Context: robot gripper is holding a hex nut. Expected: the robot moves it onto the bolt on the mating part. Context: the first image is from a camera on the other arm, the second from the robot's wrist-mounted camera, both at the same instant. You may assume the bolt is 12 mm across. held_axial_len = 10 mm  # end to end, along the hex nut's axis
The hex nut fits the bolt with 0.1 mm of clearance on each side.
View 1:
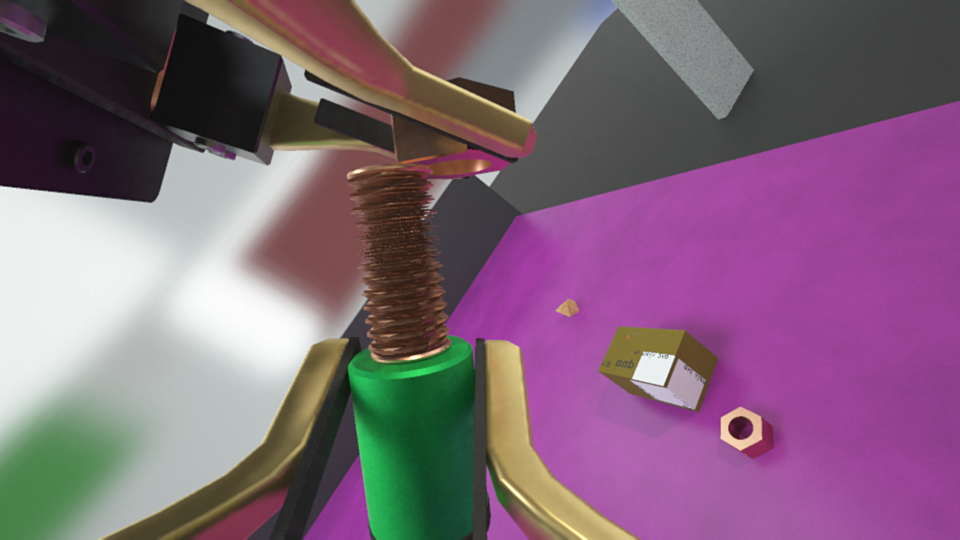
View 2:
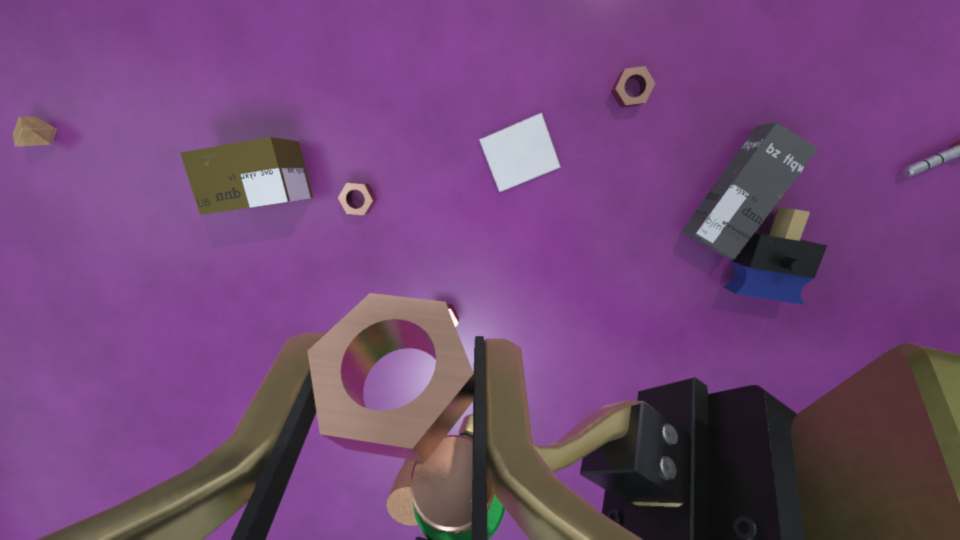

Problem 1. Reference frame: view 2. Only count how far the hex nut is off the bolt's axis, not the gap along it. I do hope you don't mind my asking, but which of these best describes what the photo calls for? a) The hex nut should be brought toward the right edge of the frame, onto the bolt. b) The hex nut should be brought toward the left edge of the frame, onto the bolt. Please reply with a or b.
a
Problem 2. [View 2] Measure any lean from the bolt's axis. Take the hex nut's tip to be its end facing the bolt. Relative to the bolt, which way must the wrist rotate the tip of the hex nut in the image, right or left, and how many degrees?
Left, 2.4 degrees
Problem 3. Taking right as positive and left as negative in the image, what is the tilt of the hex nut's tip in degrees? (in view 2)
2.4°
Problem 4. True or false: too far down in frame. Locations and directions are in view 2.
False
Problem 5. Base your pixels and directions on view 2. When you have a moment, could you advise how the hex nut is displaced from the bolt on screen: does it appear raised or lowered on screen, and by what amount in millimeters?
Raised, 12.2 mm
